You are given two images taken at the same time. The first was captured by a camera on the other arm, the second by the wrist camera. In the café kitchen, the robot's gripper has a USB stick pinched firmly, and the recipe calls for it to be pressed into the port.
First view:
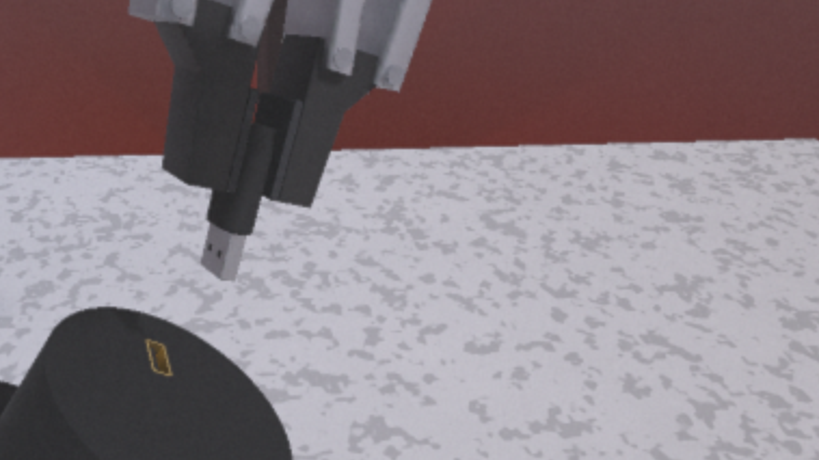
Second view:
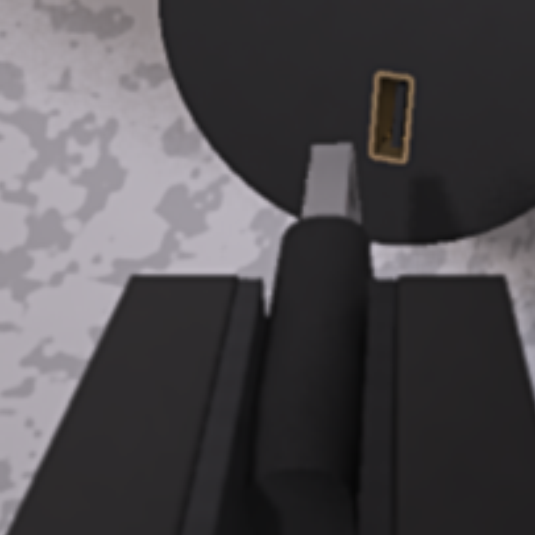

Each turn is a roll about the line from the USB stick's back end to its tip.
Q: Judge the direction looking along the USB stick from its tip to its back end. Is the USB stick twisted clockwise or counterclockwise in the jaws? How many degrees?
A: clockwise, 3.7 degrees
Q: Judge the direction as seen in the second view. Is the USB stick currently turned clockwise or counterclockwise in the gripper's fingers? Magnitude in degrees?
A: counterclockwise, 3.7 degrees
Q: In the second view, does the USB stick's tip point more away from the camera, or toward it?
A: away
